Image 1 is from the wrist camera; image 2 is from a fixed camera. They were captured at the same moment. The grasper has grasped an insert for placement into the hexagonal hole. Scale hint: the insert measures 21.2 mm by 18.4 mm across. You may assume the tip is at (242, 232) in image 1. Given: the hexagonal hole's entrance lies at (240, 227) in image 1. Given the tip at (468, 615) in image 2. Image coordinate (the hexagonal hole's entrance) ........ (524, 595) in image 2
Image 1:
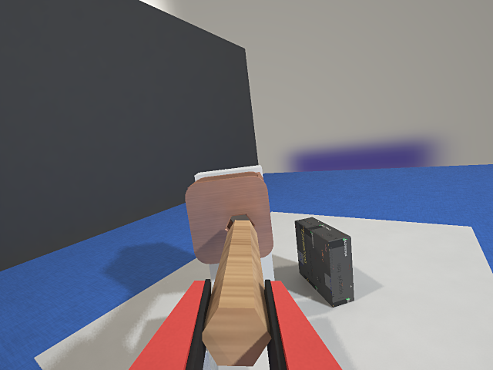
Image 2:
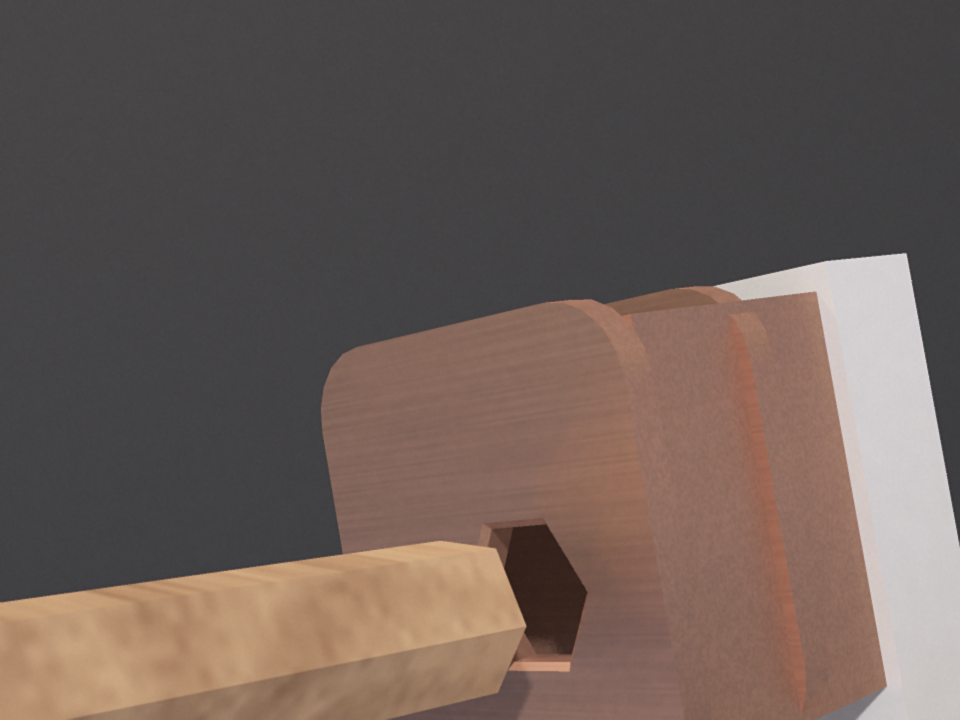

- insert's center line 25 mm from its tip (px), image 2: (313, 644)
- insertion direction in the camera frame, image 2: [0.72, -0.10, 0.69]
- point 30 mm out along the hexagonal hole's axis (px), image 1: (239, 243)
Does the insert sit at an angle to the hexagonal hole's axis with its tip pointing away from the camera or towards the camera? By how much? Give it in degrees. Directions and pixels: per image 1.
4 degrees away
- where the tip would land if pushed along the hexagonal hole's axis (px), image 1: (242, 227)
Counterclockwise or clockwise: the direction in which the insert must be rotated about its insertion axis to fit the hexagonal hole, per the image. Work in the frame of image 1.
counterclockwise
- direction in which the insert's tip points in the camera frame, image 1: [0.00, -0.10, 1.00]
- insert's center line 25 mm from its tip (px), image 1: (241, 244)
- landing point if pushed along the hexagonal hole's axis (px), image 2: (534, 595)
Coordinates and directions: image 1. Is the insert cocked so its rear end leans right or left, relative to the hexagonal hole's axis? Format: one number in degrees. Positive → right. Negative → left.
-1
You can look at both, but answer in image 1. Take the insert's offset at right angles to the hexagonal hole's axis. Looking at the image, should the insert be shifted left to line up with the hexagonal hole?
Yes
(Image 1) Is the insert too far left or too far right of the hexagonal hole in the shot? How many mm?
Right, 1.7 mm
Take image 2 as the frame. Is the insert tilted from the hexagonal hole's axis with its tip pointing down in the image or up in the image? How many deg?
4 degrees down
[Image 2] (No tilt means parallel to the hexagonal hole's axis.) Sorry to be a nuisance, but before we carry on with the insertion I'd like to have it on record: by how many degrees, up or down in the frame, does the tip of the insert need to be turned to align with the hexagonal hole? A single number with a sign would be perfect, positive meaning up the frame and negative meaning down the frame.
+4°
